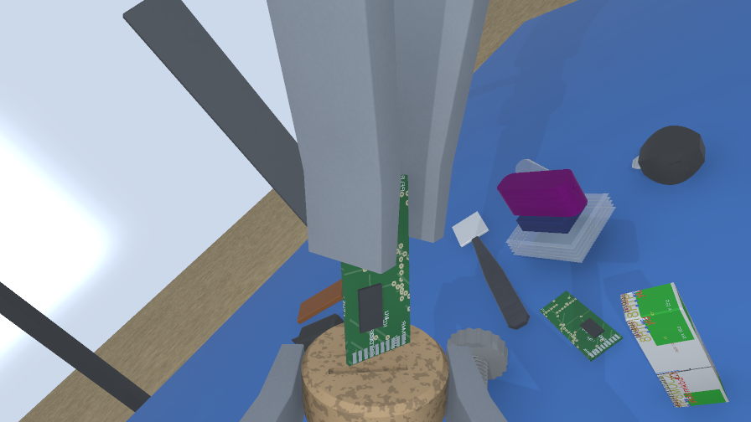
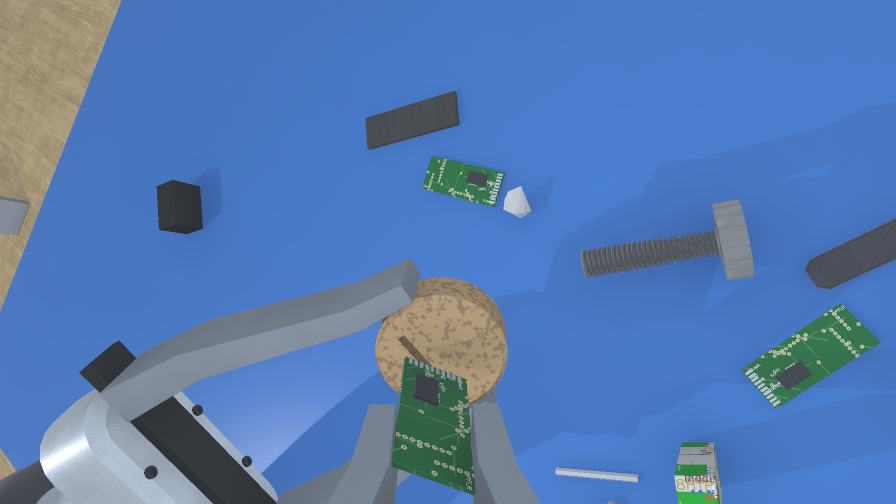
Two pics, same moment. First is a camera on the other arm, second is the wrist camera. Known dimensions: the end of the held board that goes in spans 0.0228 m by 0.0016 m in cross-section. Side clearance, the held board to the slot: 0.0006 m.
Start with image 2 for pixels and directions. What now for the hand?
Swing the held board's tail end 3° to the left and 6° away from the viewer, pivoting on its leading end. Turn it 29° clockwise, as seen from its tail end. Shift the held board 5 mm to the left. Then guide it straight in.
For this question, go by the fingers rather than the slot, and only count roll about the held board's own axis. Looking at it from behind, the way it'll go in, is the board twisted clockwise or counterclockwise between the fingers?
clockwise
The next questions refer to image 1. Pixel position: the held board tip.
(379, 353)
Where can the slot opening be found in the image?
(368, 369)
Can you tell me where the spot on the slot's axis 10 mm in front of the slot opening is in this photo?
(368, 341)
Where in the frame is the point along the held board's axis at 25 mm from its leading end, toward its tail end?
(377, 278)
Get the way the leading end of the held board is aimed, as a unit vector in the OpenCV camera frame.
[0.03, 0.97, 0.25]
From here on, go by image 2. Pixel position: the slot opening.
(422, 361)
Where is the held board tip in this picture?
(435, 369)
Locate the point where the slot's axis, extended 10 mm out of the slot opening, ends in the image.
(419, 377)
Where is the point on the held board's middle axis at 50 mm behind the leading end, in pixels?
(433, 466)
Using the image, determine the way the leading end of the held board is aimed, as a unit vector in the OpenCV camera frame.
[-0.02, -0.29, 0.96]
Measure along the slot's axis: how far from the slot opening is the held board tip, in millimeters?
3 mm
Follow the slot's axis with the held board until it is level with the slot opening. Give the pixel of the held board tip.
(435, 364)
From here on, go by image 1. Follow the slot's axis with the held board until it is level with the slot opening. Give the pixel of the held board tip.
(379, 361)
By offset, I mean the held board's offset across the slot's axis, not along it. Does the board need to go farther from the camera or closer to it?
Closer to the camera, by 3 mm.
